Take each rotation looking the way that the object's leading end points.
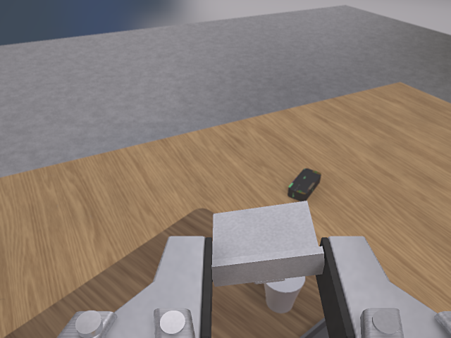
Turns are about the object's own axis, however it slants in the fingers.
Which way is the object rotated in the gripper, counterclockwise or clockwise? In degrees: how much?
Counterclockwise, 11°

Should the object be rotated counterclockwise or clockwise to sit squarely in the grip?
Clockwise
